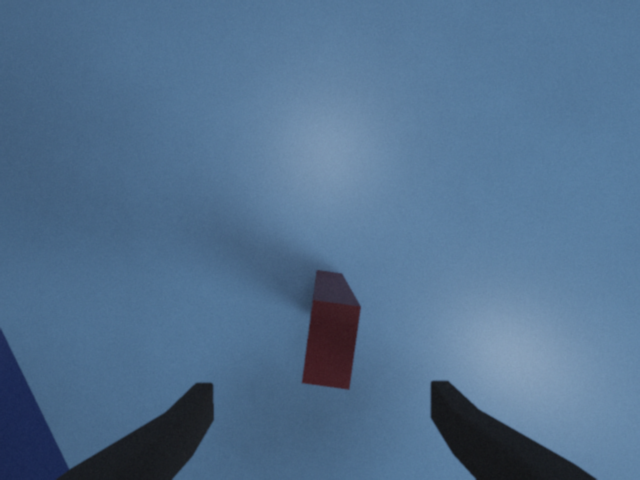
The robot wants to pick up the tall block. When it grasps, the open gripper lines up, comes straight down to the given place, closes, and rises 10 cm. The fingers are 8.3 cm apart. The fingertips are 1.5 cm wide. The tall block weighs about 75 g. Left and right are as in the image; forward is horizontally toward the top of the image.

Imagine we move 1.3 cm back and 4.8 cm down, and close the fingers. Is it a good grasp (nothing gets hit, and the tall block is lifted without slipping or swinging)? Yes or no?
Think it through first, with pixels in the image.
Open fingertips: [242, 381] and [400, 379]
Their height above the table: 8.2 cm
Way in: clear.
Between the pads: nothing. They close 0.5 cm to the side of it.
Answer: No
